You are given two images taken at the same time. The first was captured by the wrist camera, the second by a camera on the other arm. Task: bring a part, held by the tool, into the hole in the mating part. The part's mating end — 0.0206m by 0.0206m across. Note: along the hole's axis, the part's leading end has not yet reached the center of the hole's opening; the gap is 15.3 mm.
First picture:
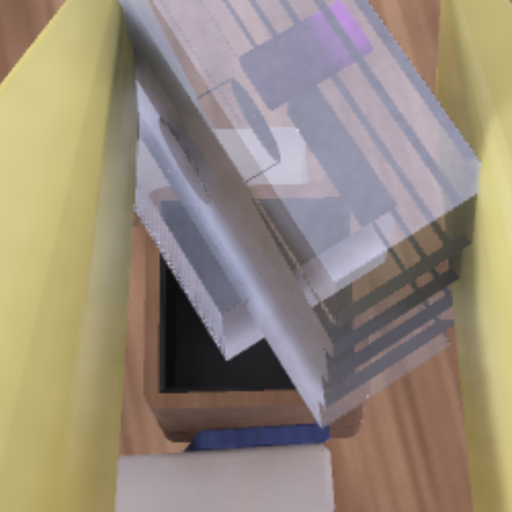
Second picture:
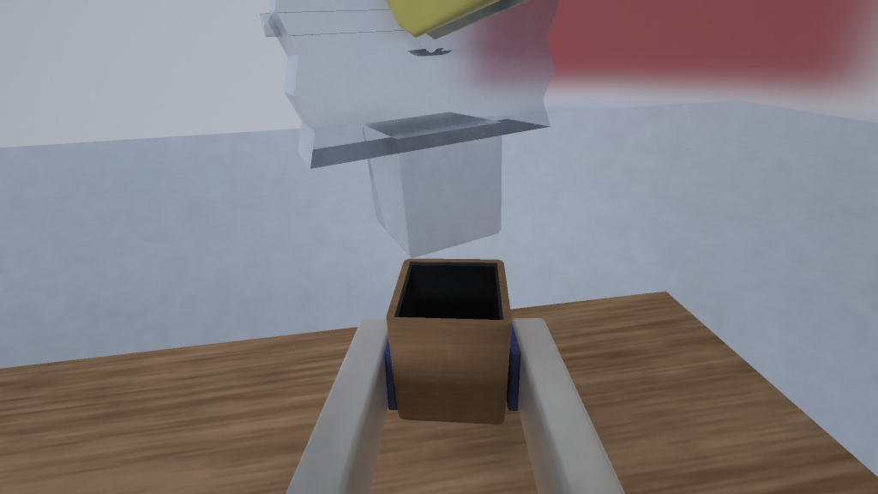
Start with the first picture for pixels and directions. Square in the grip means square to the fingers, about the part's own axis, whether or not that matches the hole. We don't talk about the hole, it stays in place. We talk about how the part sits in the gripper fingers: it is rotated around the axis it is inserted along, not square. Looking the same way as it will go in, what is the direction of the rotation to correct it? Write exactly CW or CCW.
CW

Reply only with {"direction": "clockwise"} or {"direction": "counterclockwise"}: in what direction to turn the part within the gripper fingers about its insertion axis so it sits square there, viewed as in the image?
{"direction": "clockwise"}

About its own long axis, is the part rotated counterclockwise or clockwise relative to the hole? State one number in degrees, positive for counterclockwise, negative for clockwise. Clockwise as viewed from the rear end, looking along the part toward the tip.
31

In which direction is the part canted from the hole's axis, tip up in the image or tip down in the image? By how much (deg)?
Down, 2°

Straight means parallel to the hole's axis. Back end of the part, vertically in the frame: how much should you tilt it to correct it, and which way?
2°, down

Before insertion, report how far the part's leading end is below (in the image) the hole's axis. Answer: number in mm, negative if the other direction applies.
-3.1

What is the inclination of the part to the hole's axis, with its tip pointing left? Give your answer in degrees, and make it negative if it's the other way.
1
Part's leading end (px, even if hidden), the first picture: (257, 236)
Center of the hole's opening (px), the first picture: (256, 292)
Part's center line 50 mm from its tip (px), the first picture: (254, 76)
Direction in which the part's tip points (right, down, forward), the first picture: [-0.04, 0.42, 0.90]
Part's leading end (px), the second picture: (435, 228)
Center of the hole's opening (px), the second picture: (450, 287)
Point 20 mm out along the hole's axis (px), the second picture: (449, 209)
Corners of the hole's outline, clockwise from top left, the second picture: (412, 262), (494, 264), (500, 317), (397, 315)
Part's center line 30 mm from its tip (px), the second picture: (424, 82)
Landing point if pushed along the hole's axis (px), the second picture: (438, 285)
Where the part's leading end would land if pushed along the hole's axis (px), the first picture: (260, 266)
